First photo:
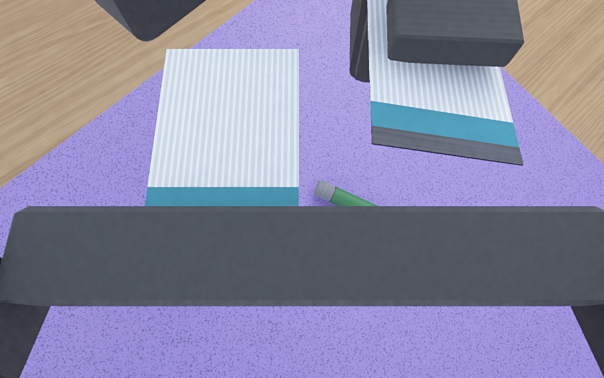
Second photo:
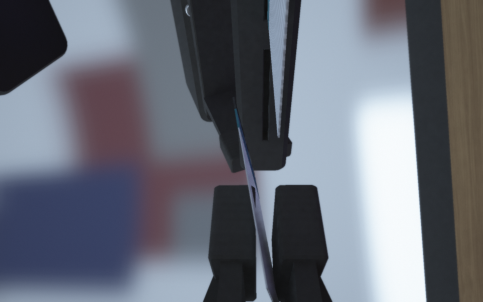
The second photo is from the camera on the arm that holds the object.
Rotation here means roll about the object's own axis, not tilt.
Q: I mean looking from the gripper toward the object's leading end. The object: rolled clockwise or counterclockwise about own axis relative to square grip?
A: counterclockwise
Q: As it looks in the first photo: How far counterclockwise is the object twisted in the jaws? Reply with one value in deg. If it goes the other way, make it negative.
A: -8.5
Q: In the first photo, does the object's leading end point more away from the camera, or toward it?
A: toward
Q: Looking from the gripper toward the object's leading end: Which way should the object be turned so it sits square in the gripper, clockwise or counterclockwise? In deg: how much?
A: clockwise, 8.5°
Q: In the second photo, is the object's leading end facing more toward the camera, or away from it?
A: away
